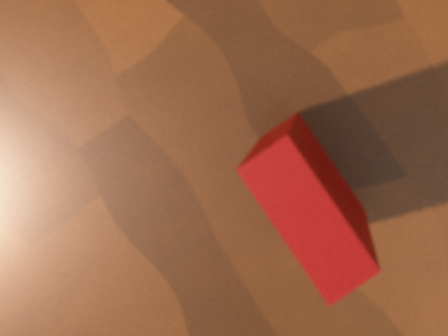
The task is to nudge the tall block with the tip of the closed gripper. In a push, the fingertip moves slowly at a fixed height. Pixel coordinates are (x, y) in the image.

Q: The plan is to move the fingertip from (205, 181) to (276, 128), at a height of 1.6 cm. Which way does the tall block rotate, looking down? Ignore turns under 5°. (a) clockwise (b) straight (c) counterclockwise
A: a
